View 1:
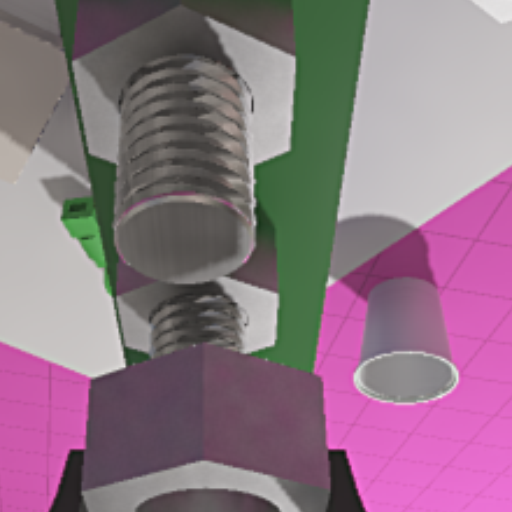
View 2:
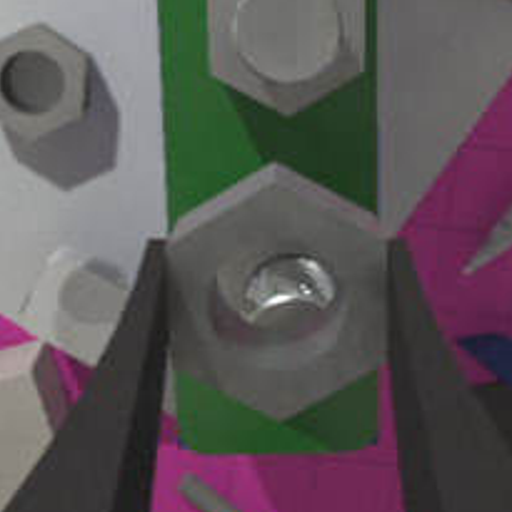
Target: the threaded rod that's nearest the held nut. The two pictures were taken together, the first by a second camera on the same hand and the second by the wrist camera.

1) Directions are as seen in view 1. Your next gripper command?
Shift the held nut 4.1 mm left and 22.9 mm toward the camera. Then guide it straight on.
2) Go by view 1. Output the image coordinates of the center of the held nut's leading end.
(207, 408)
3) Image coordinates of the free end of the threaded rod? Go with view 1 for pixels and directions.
(184, 244)
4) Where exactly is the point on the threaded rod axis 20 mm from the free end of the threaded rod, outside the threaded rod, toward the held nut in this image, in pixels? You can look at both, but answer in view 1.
(182, 348)
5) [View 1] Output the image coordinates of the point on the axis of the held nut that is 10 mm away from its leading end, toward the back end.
(207, 460)
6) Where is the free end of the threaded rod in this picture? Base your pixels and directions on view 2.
(294, 344)
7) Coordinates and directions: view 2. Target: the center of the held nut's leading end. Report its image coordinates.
(277, 270)
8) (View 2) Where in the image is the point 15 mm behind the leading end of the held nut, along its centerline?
(277, 294)
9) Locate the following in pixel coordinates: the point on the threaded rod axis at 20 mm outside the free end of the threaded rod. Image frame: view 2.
(296, 382)
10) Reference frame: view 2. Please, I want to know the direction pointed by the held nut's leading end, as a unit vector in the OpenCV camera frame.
[0.00, -0.17, 0.98]
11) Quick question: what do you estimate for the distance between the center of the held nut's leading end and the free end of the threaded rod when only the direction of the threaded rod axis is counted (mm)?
18.1
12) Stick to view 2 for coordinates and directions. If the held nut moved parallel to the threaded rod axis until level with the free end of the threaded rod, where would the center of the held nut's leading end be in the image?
(277, 245)
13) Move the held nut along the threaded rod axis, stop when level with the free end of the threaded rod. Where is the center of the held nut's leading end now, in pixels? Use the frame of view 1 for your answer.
(207, 322)
